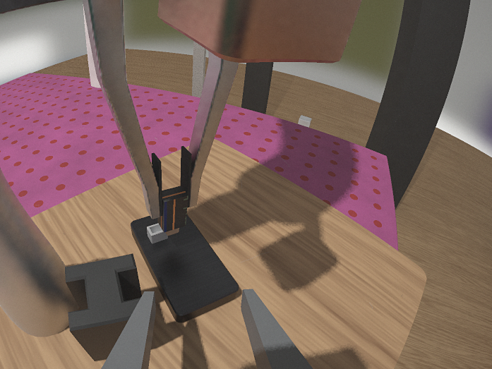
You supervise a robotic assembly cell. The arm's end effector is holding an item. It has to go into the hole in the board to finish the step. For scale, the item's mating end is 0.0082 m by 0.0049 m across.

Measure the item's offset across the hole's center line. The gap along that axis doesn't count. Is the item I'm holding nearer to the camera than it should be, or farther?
It's nearer than it should be.
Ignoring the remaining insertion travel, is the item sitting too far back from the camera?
No.
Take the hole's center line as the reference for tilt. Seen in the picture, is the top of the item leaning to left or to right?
right
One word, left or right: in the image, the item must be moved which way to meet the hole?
left
